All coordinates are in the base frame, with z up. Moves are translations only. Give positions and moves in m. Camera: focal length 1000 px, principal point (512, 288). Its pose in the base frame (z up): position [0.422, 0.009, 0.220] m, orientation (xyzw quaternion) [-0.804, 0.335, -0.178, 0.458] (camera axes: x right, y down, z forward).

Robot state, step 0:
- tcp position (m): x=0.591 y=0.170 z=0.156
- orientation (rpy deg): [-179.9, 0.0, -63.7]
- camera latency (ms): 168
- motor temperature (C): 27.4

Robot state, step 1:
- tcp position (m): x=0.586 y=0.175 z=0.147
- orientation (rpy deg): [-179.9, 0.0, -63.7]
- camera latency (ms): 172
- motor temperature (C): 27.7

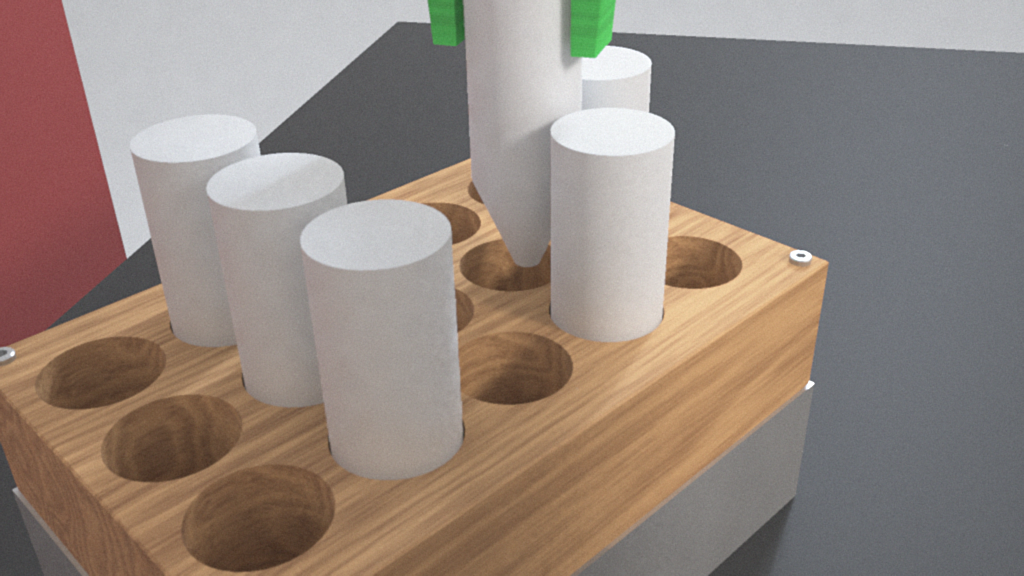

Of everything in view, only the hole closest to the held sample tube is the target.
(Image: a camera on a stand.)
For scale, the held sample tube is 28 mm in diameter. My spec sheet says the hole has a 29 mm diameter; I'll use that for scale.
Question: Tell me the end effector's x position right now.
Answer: 0.586 m
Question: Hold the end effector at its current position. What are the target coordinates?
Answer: x=0.586 y=0.175 z=0.147
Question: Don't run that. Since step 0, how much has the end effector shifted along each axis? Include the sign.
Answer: x=-0.005 y=0.005 z=-0.009
